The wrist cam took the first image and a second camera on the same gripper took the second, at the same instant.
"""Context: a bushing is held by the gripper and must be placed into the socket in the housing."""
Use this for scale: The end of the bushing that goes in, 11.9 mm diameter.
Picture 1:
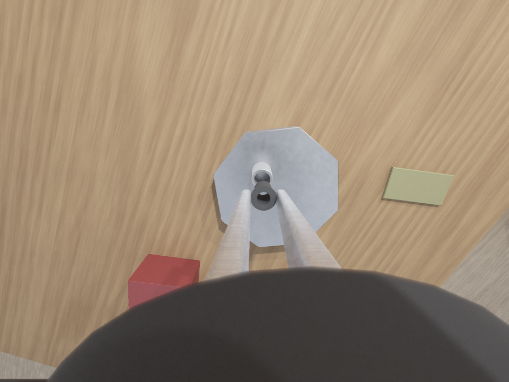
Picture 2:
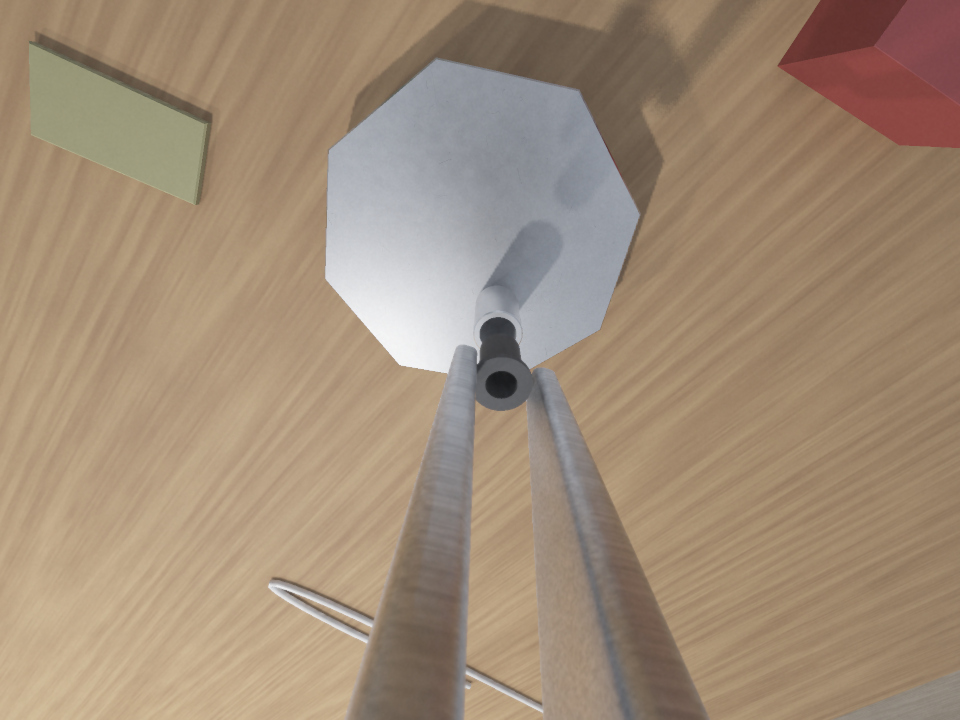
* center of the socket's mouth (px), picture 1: (262, 179)
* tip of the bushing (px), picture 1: (263, 189)
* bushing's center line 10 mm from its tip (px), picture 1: (263, 193)
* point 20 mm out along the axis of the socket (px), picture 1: (262, 187)
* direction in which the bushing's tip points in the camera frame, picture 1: [0.01, -0.32, 0.95]
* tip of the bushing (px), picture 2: (499, 351)
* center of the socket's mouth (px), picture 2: (497, 334)
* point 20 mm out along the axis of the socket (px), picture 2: (499, 363)
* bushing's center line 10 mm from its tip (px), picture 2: (500, 368)
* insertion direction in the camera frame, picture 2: [0.02, -0.47, 0.88]
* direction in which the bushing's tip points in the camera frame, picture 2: [0.02, -0.47, 0.88]
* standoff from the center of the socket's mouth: 16.5 mm
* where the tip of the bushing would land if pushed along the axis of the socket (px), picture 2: (498, 329)
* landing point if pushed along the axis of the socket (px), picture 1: (262, 182)
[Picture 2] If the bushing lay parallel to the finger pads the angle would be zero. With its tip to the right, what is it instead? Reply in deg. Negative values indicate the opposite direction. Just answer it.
-1
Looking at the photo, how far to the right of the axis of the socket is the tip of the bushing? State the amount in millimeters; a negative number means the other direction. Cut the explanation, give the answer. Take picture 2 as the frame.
0.3
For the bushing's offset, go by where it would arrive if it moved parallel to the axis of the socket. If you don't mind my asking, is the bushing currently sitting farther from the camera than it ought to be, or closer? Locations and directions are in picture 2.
closer
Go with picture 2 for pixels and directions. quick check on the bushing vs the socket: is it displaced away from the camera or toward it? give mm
toward the camera, 1.9 mm
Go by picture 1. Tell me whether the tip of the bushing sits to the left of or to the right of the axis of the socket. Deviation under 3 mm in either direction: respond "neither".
neither
